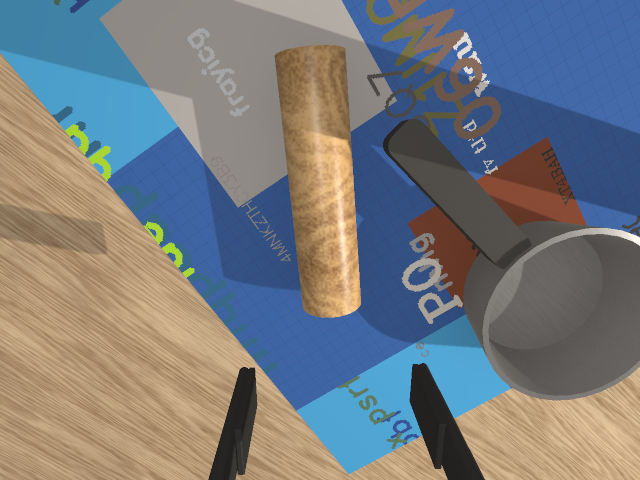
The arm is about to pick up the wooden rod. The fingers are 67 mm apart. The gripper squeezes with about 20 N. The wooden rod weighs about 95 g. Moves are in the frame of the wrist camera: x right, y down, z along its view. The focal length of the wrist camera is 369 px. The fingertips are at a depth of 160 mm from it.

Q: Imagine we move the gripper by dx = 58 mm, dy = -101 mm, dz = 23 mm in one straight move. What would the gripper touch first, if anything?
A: Nothing

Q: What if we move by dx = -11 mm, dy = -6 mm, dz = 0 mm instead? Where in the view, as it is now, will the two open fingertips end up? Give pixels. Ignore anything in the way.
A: [231, 373] and [386, 369]

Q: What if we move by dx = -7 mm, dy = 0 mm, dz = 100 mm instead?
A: [271, 329] and [366, 328]

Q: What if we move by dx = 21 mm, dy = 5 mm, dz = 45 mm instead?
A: [308, 362] and [428, 360]
